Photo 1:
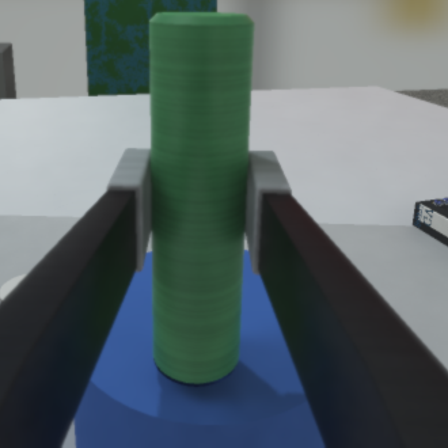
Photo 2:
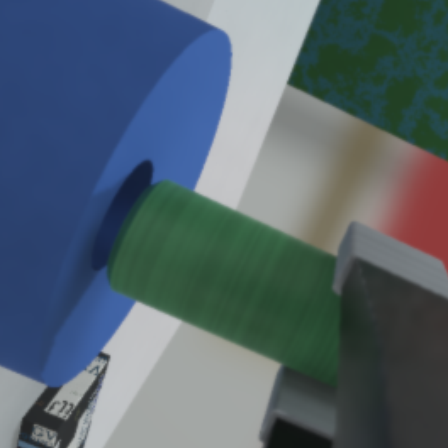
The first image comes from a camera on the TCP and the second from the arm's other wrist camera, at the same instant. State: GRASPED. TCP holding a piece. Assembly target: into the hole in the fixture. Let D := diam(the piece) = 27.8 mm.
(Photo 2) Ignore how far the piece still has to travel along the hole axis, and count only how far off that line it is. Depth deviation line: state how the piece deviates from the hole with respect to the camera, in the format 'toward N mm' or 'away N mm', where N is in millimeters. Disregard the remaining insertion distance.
toward 6.2 mm
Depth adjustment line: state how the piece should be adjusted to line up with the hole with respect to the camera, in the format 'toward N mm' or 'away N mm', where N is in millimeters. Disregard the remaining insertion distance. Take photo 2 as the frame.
away 6.2 mm
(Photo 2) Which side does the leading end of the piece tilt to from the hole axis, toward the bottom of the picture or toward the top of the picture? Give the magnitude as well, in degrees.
0.0 degrees
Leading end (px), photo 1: [195, 355]
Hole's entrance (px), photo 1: [195, 353]
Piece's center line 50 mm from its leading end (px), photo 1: [198, 212]
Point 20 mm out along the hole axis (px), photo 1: [196, 302]
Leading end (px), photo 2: [133, 231]
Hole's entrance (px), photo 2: [124, 215]
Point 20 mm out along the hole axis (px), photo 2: [203, 250]
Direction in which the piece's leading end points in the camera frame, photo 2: [-0.90, -0.42, -0.10]
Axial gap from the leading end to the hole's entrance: 5.0 mm
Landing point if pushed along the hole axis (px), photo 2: [112, 221]
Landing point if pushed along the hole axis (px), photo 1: [195, 368]
